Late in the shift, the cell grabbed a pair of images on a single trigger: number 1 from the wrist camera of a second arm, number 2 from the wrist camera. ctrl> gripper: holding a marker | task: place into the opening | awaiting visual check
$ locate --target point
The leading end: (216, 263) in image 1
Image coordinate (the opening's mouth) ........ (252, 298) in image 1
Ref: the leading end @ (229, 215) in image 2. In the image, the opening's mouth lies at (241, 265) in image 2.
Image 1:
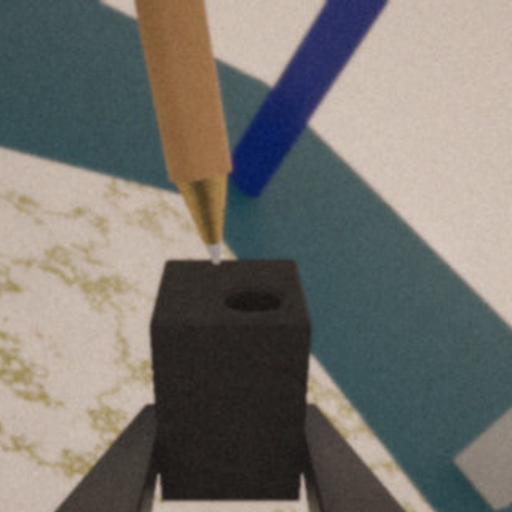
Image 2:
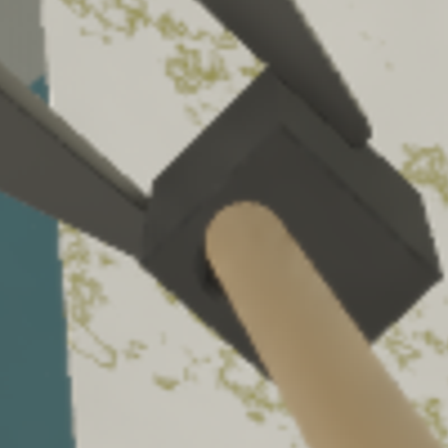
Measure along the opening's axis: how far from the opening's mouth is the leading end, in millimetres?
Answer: 11.5 mm
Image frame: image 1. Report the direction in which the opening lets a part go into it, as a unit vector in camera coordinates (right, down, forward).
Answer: [0.00, 0.86, 0.51]
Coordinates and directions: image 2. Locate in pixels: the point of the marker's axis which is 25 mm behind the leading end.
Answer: (253, 254)
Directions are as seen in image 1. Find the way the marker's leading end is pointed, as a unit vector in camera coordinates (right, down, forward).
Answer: [0.16, 0.88, 0.45]
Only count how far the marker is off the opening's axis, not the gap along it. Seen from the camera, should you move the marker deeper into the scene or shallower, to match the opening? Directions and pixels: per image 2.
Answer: Deeper
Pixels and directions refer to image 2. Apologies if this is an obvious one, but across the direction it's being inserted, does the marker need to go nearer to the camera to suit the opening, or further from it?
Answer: further
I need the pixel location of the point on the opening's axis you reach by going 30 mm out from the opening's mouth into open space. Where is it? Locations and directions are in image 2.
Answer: (239, 332)
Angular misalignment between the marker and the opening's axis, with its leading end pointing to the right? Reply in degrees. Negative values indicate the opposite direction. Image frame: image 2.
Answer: -8.7
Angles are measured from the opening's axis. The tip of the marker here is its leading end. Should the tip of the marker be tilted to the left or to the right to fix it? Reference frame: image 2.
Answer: The tip should be tilted to the right.
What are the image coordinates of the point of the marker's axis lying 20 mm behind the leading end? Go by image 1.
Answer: (198, 159)
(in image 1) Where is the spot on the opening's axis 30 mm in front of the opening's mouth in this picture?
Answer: (255, 156)
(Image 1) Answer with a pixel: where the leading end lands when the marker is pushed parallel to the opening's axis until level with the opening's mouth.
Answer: (217, 316)
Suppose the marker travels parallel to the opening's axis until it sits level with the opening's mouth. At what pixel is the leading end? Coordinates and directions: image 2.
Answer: (230, 193)
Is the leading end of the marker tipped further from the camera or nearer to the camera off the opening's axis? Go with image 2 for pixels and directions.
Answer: Further
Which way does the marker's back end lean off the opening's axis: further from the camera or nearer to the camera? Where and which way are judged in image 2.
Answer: Nearer
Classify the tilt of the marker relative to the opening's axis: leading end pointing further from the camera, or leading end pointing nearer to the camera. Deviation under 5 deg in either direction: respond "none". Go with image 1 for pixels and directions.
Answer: none
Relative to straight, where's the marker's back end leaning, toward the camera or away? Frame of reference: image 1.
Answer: It's leaning away from the camera.
